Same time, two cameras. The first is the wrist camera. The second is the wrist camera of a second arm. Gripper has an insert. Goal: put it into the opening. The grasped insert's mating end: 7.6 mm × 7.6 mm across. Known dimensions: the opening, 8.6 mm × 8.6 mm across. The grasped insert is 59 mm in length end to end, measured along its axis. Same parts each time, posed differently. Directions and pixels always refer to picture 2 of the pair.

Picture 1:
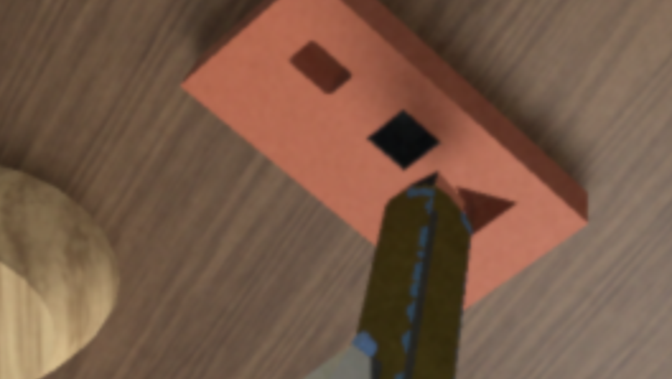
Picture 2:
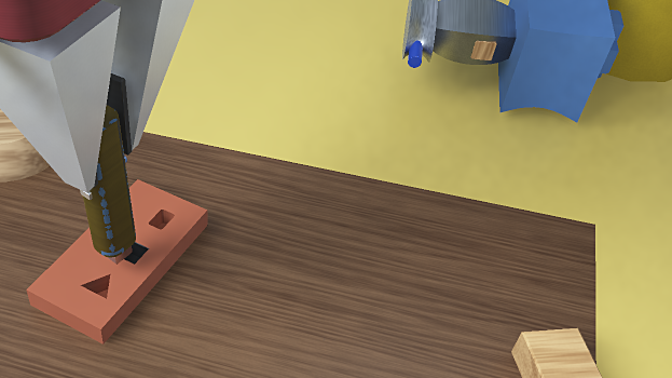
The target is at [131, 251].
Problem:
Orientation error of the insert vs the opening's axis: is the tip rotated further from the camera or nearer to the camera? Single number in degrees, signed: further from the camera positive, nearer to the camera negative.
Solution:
1.4
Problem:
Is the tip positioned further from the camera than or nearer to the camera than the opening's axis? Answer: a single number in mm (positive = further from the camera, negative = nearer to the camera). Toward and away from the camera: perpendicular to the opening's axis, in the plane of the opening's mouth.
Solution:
-6.2
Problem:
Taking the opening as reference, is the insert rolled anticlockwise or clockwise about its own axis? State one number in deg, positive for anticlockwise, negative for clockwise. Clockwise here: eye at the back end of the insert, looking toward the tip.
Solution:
-10.1
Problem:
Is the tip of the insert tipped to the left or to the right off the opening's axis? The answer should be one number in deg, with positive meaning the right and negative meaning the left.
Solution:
2.0
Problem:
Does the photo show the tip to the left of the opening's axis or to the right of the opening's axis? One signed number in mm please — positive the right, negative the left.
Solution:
-5.1
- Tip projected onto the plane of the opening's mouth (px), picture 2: [118, 265]

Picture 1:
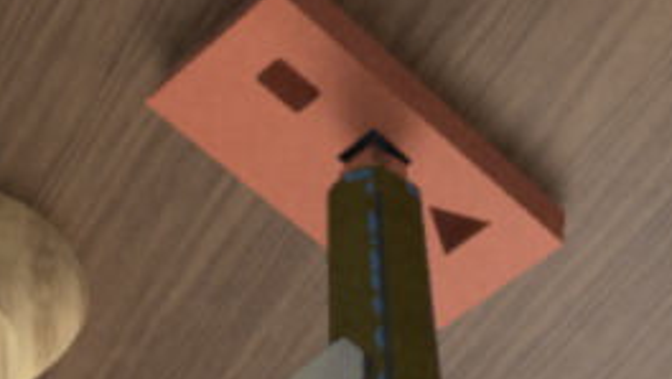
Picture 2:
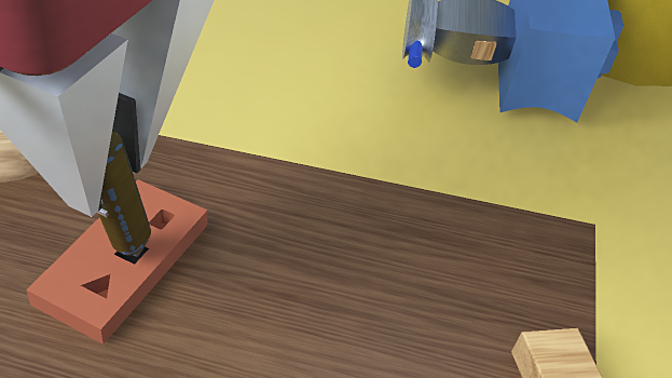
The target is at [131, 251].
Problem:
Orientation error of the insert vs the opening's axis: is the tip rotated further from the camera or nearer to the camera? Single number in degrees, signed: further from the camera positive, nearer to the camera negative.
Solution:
14.2
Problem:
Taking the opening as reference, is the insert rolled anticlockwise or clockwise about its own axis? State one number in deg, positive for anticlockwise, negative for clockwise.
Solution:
0.1
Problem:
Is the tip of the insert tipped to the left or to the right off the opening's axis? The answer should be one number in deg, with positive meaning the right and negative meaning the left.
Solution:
7.5
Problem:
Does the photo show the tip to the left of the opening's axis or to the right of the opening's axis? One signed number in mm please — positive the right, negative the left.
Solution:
1.4
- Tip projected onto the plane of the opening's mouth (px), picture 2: [135, 251]
